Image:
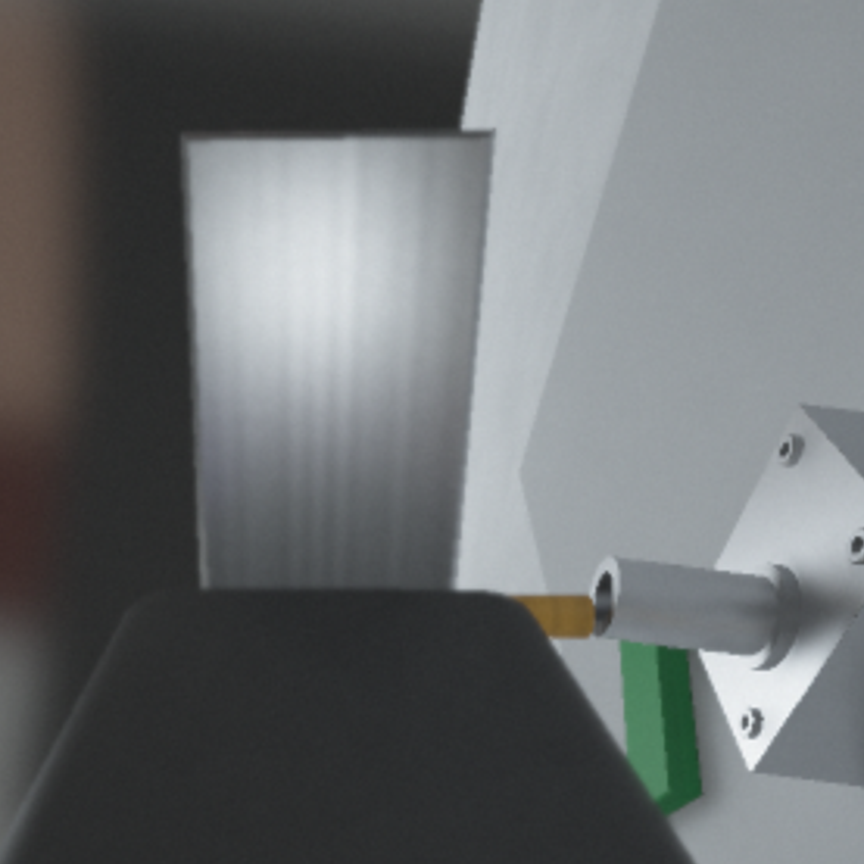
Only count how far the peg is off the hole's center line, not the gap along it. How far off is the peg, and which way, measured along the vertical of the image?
3.4 mm toward the bottom

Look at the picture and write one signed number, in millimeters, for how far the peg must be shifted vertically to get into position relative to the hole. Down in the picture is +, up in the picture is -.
-3.4 mm

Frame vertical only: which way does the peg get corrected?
Toward the top

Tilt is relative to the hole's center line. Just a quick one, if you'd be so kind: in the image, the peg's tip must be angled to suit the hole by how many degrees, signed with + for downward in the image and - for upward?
+7°
